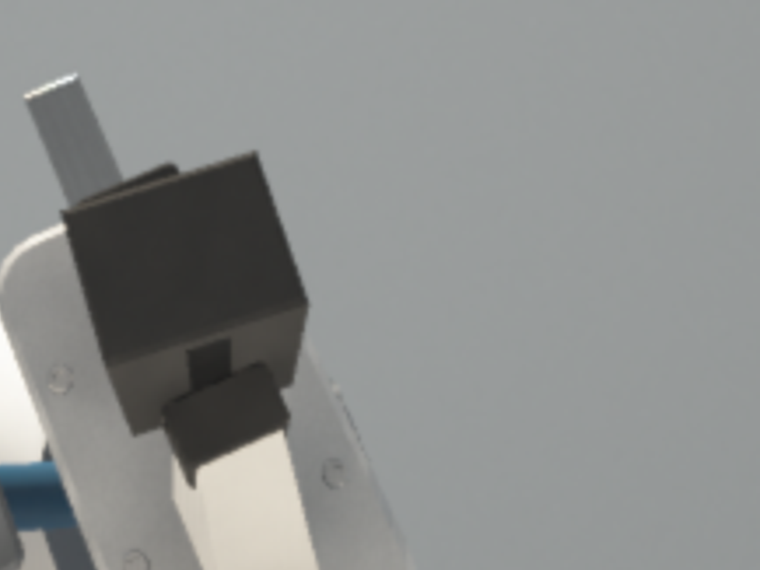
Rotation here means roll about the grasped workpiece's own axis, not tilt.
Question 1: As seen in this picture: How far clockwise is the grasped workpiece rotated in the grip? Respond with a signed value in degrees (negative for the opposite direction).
+6

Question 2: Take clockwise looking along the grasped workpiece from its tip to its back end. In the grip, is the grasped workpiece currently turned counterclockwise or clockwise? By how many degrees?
Clockwise, 6°
